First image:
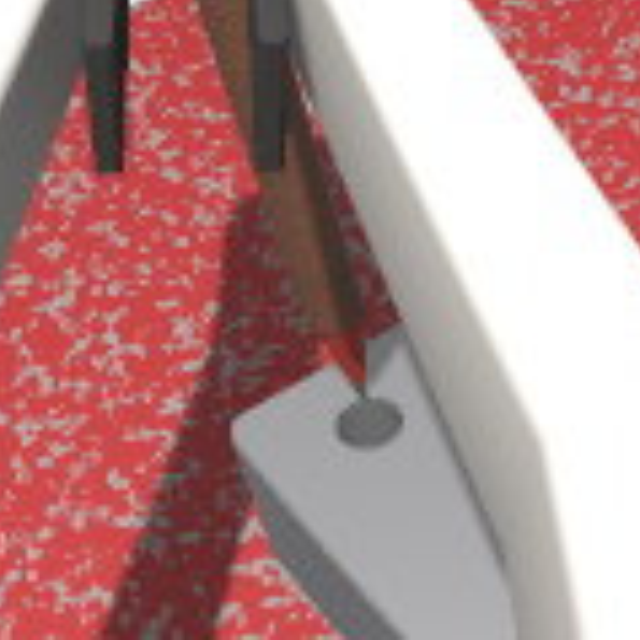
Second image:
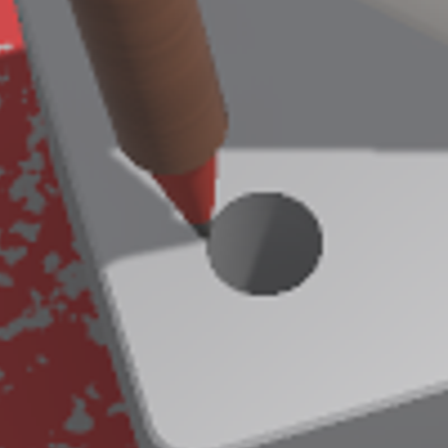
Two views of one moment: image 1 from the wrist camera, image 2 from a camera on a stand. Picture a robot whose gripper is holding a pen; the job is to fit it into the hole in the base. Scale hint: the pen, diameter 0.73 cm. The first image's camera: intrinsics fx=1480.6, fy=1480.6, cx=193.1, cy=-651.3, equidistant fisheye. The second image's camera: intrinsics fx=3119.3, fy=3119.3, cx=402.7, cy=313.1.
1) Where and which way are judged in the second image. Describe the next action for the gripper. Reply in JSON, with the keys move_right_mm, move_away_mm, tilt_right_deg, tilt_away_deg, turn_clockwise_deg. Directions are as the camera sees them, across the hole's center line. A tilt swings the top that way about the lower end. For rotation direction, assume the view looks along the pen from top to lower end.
{"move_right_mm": 3.9, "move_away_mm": -1.1, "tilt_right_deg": 4, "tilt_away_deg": 2, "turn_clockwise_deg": 0}
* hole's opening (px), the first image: (369, 423)
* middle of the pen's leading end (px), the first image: (364, 397)
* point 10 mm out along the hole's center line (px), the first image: (358, 377)
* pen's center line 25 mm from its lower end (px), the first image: (320, 268)
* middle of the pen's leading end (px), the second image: (205, 235)
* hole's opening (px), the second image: (264, 243)
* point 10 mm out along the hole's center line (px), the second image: (256, 174)
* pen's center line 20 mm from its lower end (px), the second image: (165, 105)
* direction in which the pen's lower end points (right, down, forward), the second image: [0.07, 0.39, 0.92]
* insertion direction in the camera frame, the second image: [0.01, 0.43, 0.90]
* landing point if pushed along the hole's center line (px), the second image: (205, 236)
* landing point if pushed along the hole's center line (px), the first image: (364, 398)
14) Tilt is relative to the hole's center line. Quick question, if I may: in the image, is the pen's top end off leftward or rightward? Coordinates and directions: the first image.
It is off 3° leftward.
